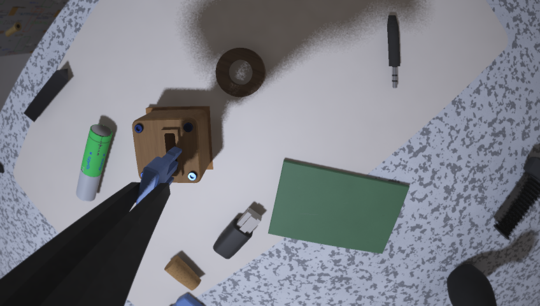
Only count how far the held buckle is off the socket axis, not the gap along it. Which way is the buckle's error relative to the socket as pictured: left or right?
Right
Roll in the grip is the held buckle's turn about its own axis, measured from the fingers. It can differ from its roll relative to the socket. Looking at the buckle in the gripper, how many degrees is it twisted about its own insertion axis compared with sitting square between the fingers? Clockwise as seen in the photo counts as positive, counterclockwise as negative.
21°
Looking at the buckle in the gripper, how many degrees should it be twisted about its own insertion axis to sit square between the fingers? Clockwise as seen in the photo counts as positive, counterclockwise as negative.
-21°
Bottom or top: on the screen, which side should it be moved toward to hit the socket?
top
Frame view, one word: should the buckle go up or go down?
up
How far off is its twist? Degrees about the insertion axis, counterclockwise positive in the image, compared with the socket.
-21
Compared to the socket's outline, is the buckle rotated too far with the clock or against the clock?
with
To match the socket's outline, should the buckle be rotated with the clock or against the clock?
against
